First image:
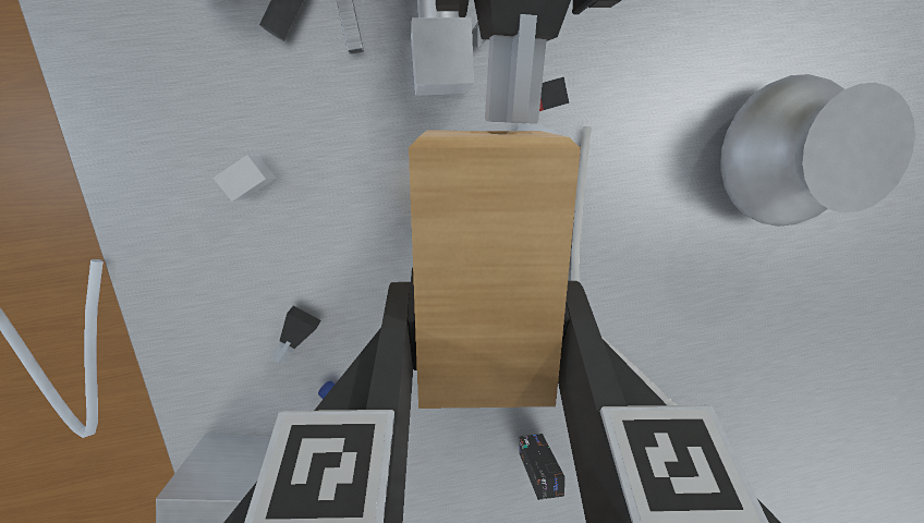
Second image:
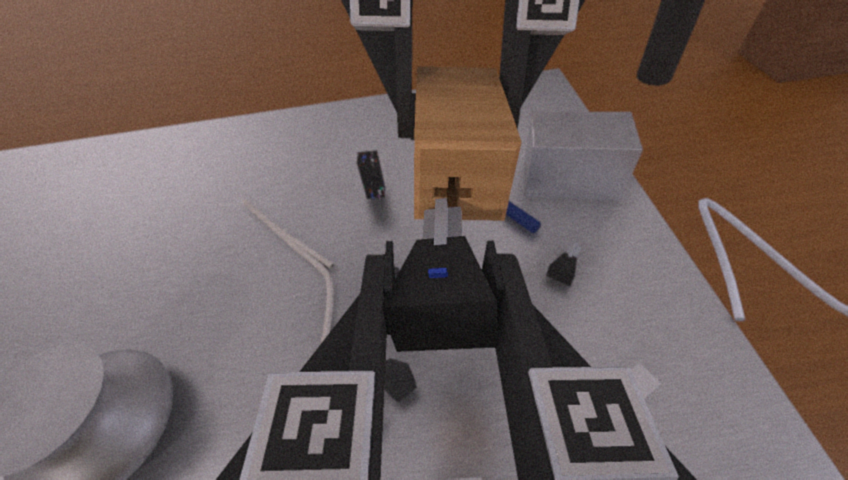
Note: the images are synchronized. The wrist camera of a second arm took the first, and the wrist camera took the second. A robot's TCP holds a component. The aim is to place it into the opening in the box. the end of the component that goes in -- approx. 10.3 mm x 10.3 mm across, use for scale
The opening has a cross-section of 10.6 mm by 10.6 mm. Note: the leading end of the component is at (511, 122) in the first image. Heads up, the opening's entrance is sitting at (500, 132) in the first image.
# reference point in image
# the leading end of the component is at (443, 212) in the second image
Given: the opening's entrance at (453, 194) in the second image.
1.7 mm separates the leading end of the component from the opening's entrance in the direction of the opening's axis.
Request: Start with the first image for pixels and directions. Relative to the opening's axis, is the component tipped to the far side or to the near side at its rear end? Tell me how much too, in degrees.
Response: 0°

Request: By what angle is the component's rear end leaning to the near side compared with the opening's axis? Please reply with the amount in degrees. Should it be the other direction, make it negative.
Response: 0

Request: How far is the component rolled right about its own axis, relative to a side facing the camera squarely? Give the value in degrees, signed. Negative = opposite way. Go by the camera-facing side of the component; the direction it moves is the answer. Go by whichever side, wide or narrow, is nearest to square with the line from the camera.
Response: 18

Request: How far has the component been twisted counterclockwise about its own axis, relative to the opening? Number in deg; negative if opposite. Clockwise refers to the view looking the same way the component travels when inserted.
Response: 10

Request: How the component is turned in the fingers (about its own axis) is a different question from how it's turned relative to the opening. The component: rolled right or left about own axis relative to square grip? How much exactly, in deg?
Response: right, 10°

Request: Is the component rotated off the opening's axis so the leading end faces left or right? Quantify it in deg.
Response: left, 2°

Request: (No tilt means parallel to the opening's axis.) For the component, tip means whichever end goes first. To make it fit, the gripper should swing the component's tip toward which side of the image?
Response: Right

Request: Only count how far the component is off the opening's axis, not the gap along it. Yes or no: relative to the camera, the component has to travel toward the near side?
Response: Yes
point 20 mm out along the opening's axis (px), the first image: (504, 12)
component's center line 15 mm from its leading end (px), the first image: (517, 38)
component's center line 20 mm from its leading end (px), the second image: (442, 264)
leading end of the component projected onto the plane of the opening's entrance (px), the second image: (442, 208)
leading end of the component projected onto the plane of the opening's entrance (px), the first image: (510, 131)
